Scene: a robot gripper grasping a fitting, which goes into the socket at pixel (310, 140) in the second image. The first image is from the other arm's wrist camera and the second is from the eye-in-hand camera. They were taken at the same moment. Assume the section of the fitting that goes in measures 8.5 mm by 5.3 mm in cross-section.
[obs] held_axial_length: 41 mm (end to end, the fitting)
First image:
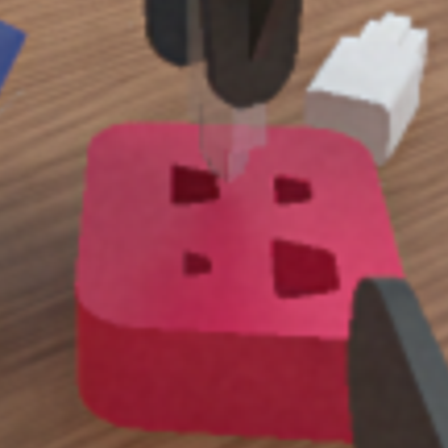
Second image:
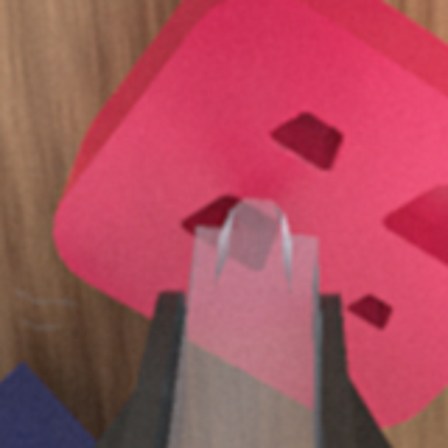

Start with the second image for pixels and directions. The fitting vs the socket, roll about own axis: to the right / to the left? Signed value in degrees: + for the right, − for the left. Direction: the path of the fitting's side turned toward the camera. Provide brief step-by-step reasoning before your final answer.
Across its tip, its midline runs from (235, 209) to (279, 213)
Matched to the socket, that would run from (239, 200) to (275, 222)
So it's rolled about 30° to the left
Final answer: -30
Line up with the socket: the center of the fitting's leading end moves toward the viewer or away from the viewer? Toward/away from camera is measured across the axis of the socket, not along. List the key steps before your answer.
The second image: tip at (257, 211), socket at (310, 140)
The first image: tip at (226, 173), socket at (292, 189)
Let g be the gap along the axis, d the offset away from the second image's camera, and s the offset to the right in the second image
s ≈ -6.1 mm
In the second image it looks 8.1 mm out along the axis: 0.55 g + 0.84 d + 0.04 s = 8.1
In the first image it looks 1.6 mm out along the axis: 0.85 g - 0.34 d - 0.4 s = 1.6
Solving: g = 2.4 mm, d = 8.4 mm
Final answer: Toward
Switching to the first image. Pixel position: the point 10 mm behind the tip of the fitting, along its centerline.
(226, 117)
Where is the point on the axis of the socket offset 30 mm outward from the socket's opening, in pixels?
(295, 16)
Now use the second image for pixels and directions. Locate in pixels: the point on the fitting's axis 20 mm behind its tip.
(250, 336)
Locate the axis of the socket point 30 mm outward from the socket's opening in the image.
(315, 327)
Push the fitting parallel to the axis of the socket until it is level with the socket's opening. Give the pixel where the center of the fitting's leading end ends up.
(258, 199)
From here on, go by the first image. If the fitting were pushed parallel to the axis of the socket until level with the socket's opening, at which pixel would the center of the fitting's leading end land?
(226, 185)
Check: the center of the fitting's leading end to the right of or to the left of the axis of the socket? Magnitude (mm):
10.4 mm left
